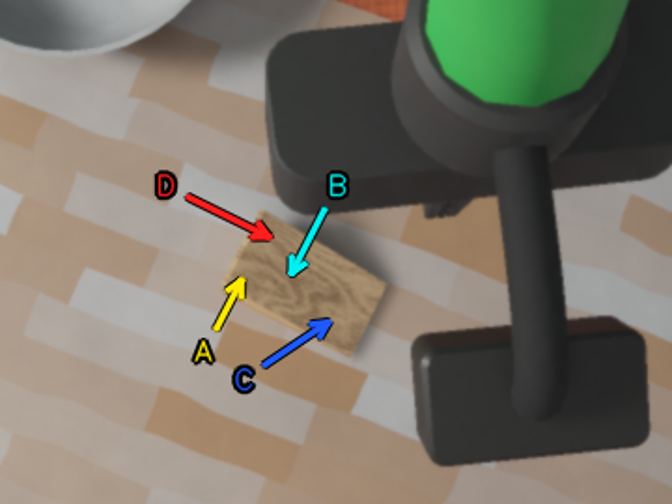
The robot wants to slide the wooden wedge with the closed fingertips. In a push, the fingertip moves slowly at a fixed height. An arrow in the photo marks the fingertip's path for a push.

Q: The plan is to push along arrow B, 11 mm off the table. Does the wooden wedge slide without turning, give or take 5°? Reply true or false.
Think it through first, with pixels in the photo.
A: The push goes from [324, 209] to [291, 273].
In the photo, it goes mostly down.
The center of mass is at [288, 277].
The push's line passes through the center of mass.
Pushing down, through the center of mass, slides it with almost no turn.
Answer: true
